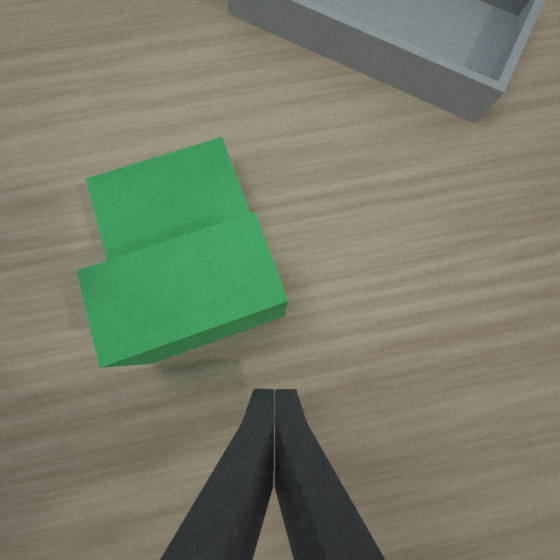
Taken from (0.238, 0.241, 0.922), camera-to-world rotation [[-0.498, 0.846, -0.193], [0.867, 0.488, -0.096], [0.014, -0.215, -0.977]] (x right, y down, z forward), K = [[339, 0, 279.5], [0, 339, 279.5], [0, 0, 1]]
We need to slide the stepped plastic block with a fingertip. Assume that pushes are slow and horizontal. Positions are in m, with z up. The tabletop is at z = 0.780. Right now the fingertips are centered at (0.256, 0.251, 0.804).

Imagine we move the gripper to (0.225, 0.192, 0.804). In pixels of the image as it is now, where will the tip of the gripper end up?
(177, 252)

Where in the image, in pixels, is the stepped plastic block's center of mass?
(188, 262)

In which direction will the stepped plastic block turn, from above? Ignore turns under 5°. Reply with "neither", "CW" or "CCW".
neither

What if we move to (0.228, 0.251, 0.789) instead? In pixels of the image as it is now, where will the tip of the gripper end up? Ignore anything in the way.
(311, 343)

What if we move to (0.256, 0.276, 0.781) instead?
(331, 442)

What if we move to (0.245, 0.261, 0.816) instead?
(323, 408)

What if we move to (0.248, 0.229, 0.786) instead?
(238, 360)

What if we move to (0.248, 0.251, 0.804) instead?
(287, 394)

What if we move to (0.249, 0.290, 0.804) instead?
(392, 463)
